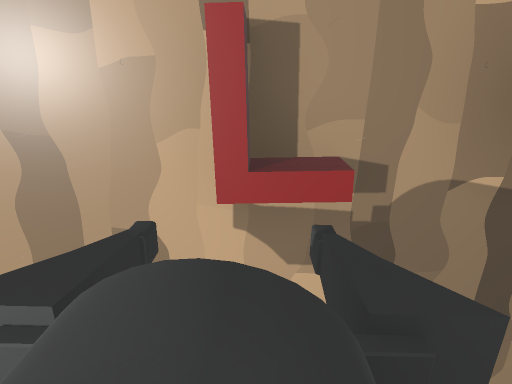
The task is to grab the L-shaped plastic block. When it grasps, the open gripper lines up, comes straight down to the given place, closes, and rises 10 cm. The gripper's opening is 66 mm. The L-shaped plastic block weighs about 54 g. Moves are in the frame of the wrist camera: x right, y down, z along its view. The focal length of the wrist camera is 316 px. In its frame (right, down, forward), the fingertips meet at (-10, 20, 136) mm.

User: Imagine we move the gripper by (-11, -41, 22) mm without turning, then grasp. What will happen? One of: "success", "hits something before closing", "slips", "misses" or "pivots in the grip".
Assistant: hits something before closing

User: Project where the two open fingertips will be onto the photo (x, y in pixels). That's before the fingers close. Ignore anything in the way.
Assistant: (149, 148) and (280, 151)
